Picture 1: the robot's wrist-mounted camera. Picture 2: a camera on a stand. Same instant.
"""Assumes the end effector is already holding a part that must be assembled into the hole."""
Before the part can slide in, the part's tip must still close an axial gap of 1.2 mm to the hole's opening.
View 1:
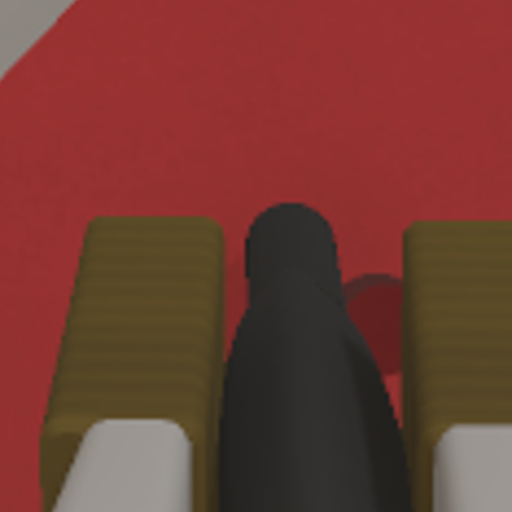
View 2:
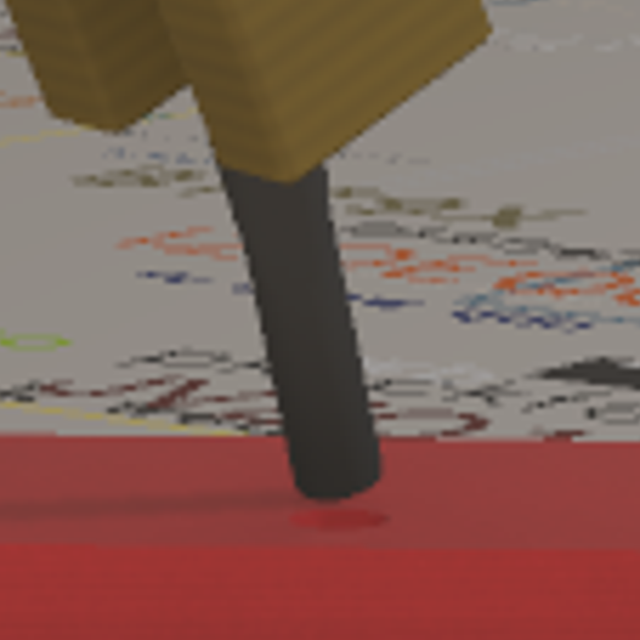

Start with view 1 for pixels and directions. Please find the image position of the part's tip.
(290,246)
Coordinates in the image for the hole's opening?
(376,324)
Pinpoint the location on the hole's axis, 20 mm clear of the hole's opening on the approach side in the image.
(358,313)
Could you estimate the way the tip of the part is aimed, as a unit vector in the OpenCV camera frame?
[0.01, -0.07, 1.00]
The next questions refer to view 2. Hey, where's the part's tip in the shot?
(339,479)
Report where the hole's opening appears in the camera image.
(338,519)
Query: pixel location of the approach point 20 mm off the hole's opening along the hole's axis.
(336,207)
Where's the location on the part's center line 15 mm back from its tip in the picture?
(296,274)
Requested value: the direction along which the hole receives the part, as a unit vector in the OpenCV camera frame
[-0.02, 0.96, 0.28]
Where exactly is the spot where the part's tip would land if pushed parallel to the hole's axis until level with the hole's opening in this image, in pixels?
(339,497)
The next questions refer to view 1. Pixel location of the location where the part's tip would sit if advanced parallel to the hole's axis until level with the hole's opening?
(291,247)
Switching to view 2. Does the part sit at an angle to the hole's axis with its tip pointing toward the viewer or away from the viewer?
away
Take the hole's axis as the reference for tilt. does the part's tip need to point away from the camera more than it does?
no
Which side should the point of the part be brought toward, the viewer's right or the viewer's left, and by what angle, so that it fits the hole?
The viewer's left, 10.2°
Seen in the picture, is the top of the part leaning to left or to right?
left
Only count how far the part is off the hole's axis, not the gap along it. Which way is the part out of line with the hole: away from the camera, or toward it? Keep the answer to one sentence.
It is out of line away from the camera.
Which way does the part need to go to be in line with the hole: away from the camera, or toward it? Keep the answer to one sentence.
It needs to go toward the camera.
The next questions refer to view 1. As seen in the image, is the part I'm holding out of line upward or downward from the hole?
upward
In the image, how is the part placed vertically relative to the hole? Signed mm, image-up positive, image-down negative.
+4.9 mm
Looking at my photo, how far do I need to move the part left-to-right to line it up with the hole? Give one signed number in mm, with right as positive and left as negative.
+5.5 mm
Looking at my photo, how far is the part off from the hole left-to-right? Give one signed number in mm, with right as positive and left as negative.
-5.5 mm
